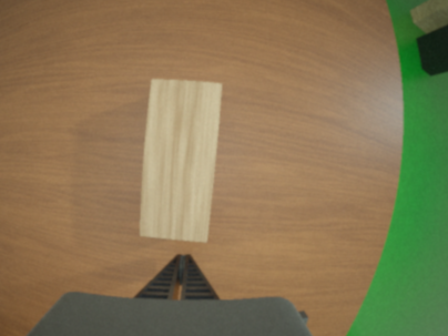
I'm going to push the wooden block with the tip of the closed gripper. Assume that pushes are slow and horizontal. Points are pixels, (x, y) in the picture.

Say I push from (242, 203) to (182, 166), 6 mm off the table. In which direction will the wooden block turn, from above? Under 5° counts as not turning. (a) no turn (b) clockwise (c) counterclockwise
b
